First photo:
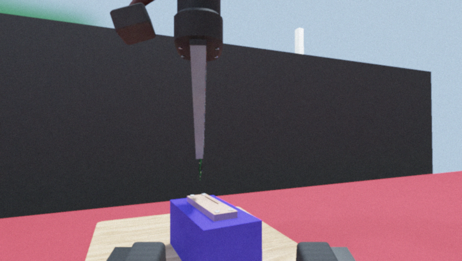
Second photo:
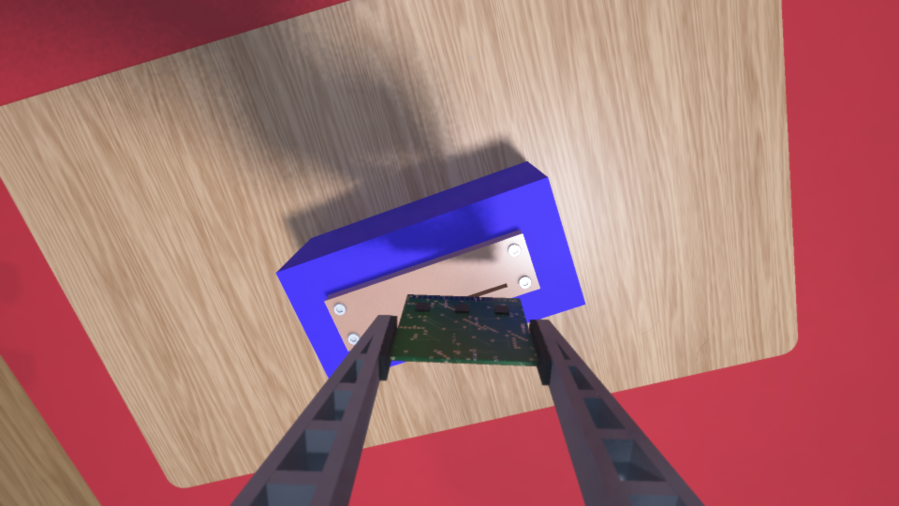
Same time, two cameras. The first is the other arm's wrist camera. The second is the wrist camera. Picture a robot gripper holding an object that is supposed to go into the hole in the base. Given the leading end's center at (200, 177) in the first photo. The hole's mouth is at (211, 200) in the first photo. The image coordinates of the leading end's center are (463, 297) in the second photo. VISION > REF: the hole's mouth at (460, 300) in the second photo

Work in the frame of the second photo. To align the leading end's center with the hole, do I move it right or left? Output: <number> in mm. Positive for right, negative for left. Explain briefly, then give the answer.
Leading end at (463, 297), hole at (460, 300)
Gap along the axis ≈ 27.7 mm
Pushed straight in, it lands at (461, 272)
Its miss has a component of 2.7 px right
Scale that way ≈ 2.27 px/mm
Offset = 2.7 / 2.27 = 1.2 mm
=> -1.2

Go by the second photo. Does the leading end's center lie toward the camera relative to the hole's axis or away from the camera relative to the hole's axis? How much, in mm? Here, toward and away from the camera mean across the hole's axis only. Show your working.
The second photo: leading end at (463, 297), hole at (460, 300)
The first photo: leading end at (200, 177), hole at (211, 200)
Let g be the gap along the axis, d the offset away from the second photo's camera, and s the offset to the right in the second photo
s ≈ 1.2 mm
In the second photo it looks -0.8 mm out along the axis: 0.4 g + 0.92 d - 0.01 s = -0.8
In the first photo it looks 26.9 mm out along the axis: 0.97 g + 0.02 d + 0.23 s = 26.9
Solving: g = 27.7 mm, d = -12.9 mm
=> toward, 12.9 mm

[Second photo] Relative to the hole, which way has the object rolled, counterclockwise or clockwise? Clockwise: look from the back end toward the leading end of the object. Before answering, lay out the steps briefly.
Across its leading end, its midline runs from (408, 295) to (519, 299)
Matched to the hole, that would run from (411, 314) to (516, 280)
So it's rolled about 21° clockwise
=> clockwise

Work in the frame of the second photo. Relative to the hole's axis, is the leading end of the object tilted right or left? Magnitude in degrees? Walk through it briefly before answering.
Leading end at (463, 297)
30 mm back along its center line: (463, 334)
If it were straight, that would be at (466, 334)
The difference has a component of 2.4 px left
At about 3.11 px/mm, that's 2.4 / 3.11 = 0.8 mm
Its back end leans asin(0.8 / 30) = 2° that way, so its leading end points right
=> right, 2°
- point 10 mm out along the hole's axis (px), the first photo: (211, 191)
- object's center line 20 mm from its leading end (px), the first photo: (200, 161)
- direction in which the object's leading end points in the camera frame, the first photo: [0.01, 1.00, 0.01]
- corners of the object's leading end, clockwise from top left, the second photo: (408, 294), (519, 298), (519, 301), (408, 297)
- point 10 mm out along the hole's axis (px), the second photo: (461, 309)
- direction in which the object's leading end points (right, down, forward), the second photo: [0.03, -0.30, 0.95]
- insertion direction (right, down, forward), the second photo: [0.00, -0.30, 0.95]
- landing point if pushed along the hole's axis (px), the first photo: (200, 200)

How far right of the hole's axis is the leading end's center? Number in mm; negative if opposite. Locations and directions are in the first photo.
-12.9
